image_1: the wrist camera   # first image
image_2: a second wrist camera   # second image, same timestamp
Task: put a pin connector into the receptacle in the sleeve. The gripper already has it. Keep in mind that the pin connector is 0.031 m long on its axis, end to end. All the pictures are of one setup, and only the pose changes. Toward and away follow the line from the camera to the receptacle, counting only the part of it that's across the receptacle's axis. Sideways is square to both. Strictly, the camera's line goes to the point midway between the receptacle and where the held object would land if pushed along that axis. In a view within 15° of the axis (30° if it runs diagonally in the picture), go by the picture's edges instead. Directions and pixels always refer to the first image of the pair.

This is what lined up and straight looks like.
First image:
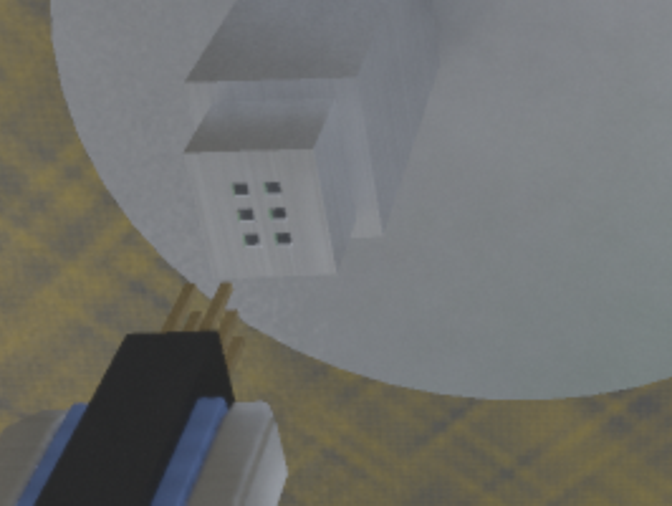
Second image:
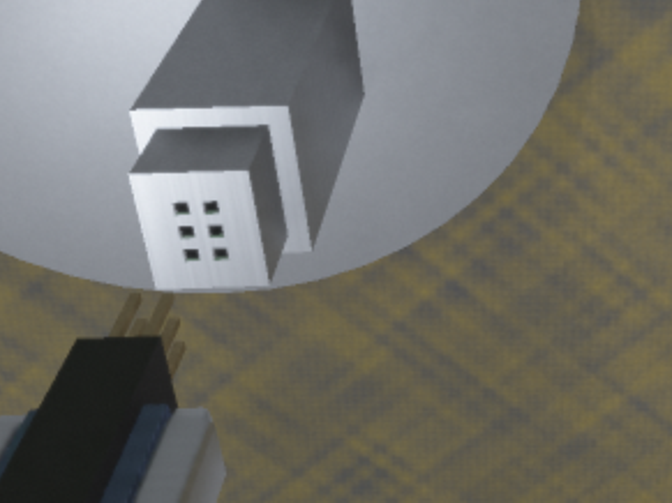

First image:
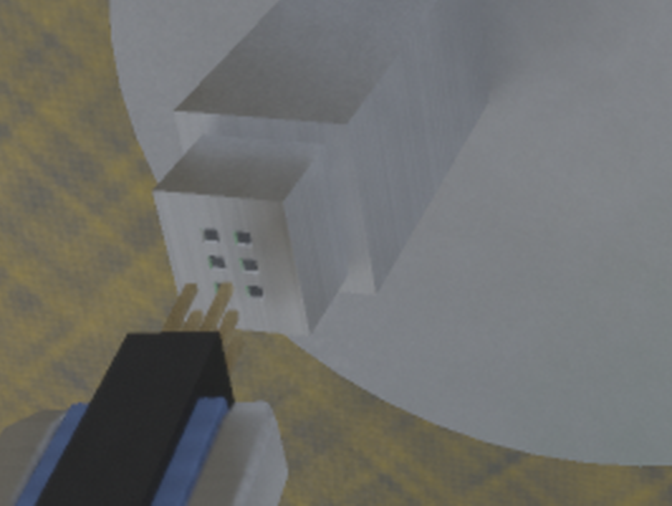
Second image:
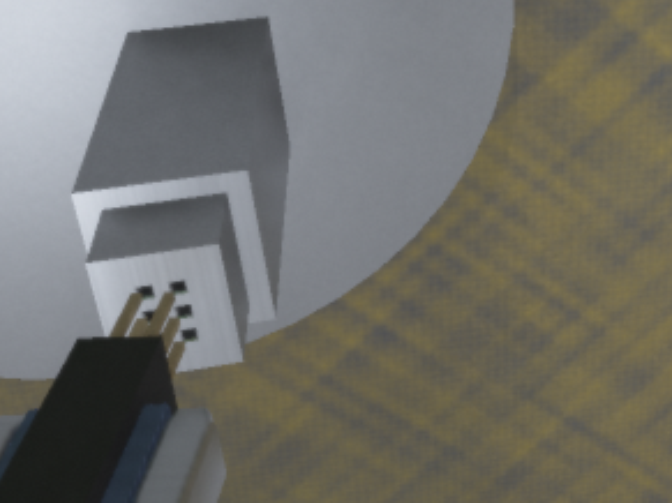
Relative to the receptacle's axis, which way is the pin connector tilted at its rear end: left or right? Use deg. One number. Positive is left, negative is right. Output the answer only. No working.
-8

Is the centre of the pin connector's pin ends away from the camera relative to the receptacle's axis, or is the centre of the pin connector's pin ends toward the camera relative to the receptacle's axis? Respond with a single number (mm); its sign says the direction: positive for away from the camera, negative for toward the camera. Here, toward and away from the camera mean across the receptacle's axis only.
1.6

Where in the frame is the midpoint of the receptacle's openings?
(232, 264)

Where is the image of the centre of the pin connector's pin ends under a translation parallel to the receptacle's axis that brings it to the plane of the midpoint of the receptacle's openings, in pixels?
(236, 285)

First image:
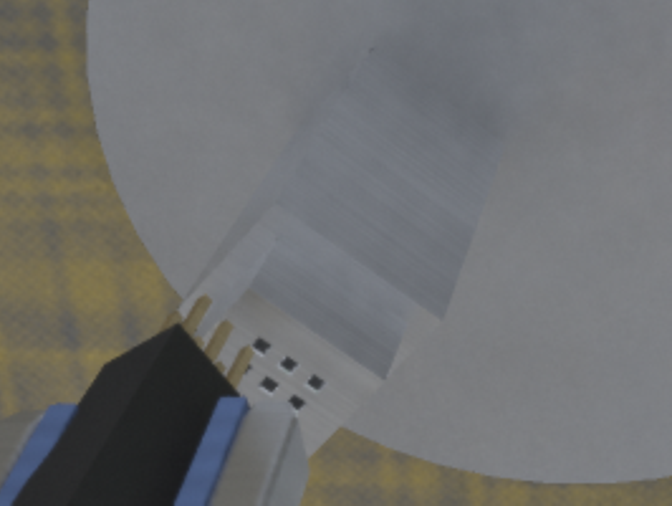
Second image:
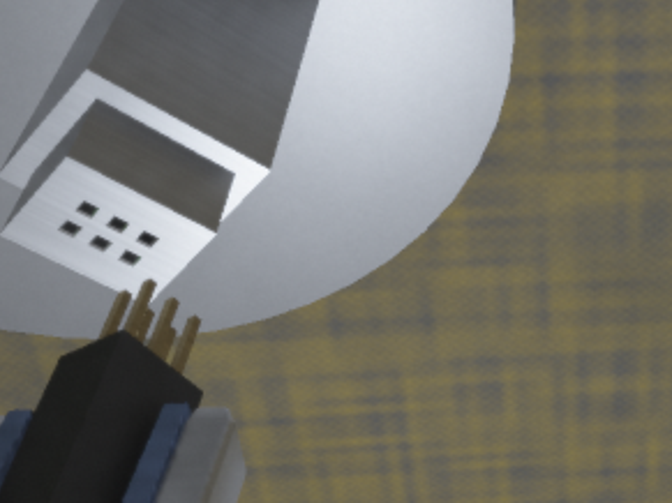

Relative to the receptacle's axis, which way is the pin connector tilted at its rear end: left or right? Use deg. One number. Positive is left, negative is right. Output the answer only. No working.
-1

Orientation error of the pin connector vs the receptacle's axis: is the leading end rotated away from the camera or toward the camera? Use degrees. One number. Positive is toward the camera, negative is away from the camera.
-4

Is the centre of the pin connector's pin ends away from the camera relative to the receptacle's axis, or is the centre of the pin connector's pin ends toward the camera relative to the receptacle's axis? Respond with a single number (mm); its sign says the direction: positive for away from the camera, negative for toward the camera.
-3.2

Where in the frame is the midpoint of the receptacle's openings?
(278, 376)

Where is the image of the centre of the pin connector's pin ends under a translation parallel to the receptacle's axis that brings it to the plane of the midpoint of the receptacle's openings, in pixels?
(224, 313)

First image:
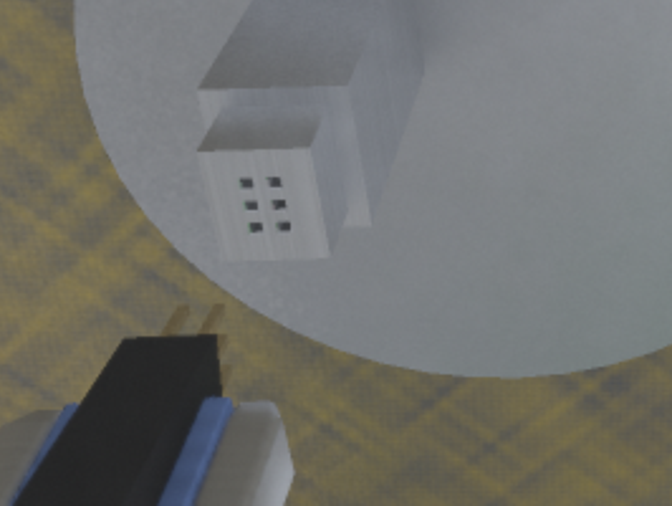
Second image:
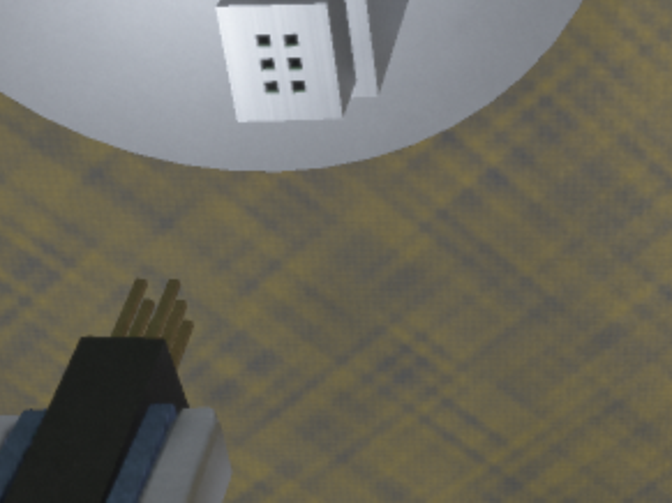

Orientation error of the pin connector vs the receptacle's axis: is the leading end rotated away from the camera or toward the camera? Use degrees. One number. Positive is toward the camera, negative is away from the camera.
-11

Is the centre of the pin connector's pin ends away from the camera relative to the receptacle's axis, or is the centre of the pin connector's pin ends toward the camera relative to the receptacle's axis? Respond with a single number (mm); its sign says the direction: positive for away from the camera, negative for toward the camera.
-8.2

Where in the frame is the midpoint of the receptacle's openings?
(264, 206)

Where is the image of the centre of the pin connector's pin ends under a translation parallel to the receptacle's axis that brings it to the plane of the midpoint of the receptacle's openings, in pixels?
(297, 141)

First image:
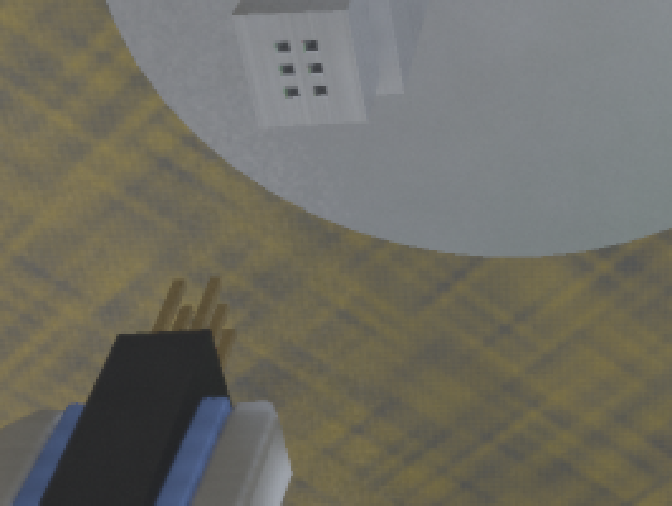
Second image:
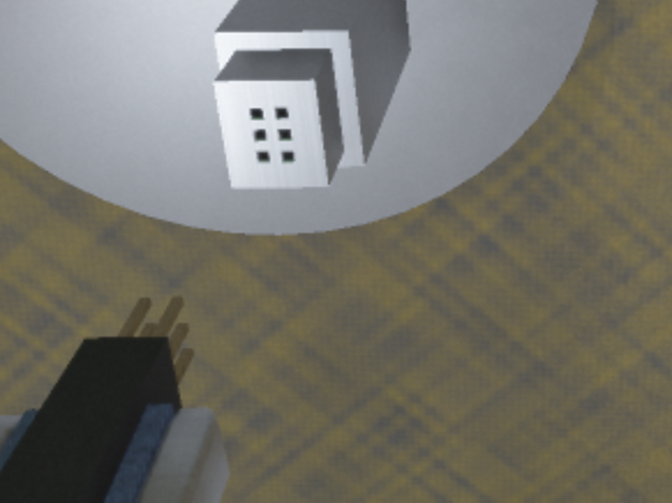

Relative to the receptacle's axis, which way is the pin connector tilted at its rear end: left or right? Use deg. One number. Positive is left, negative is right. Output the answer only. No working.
0

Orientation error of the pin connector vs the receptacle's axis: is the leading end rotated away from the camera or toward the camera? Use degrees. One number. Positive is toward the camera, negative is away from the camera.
0

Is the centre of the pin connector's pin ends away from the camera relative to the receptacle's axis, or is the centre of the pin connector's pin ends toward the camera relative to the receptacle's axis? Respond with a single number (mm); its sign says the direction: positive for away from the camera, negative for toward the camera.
0.1

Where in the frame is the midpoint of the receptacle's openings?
(301, 70)

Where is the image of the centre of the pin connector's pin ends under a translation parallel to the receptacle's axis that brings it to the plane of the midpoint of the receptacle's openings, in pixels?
(300, 70)
